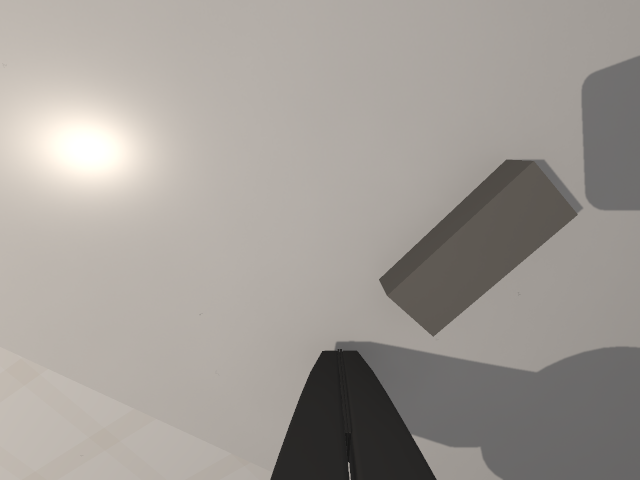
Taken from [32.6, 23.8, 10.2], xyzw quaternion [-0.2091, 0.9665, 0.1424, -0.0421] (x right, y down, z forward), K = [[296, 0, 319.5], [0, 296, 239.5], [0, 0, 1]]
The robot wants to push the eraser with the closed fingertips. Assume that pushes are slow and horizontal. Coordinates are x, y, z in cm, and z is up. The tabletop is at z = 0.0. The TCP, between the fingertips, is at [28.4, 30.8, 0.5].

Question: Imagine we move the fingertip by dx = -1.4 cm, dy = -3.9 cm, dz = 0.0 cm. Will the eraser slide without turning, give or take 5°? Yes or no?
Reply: Yes

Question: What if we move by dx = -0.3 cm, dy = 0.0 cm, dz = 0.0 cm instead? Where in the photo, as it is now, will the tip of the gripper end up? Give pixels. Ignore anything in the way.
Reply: [345, 365]
